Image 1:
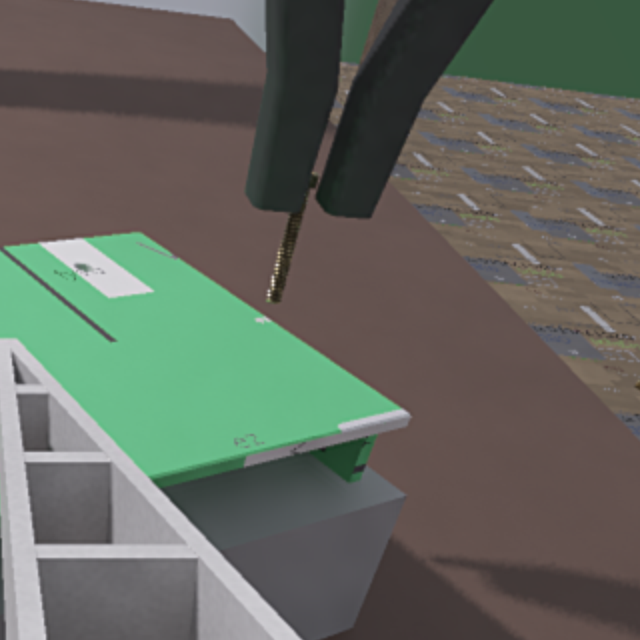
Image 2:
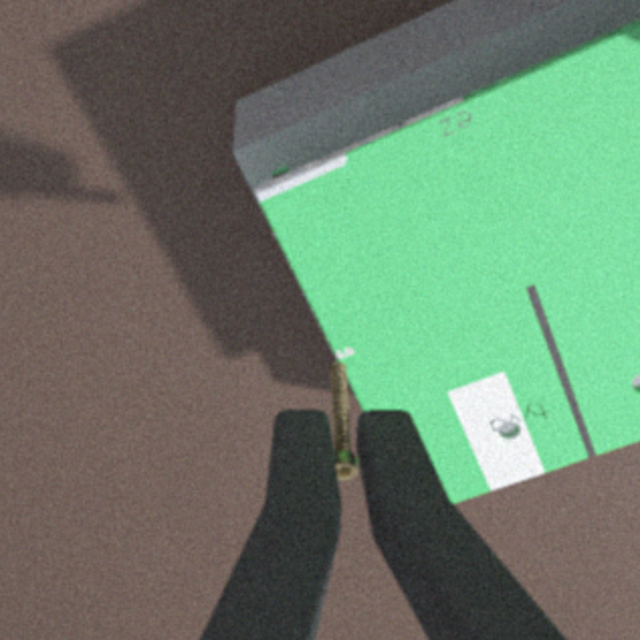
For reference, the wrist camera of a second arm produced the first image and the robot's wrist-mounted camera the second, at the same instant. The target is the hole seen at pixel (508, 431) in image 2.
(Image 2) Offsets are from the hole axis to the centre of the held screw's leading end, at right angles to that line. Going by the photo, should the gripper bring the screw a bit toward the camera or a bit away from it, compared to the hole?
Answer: A bit away from the camera, 26.8 mm.
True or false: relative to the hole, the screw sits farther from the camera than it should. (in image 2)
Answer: False
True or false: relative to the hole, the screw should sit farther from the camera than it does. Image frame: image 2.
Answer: True
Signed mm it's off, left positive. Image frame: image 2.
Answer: 28.2 mm
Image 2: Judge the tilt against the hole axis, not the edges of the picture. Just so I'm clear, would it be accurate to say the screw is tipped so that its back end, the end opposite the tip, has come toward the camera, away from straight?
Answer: No
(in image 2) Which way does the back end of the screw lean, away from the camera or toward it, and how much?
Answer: Away from the camera, 8 degrees.
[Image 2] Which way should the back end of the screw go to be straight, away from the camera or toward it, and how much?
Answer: Toward the camera, 8 degrees.
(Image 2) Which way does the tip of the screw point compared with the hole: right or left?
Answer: Right
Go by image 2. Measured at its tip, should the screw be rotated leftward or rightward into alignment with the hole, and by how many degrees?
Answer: Leftward, 4°
